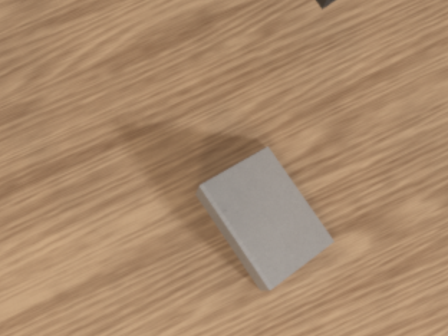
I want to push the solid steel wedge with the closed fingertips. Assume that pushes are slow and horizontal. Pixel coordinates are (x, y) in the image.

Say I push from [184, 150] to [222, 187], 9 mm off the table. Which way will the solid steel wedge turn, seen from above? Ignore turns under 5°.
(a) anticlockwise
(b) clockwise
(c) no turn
c
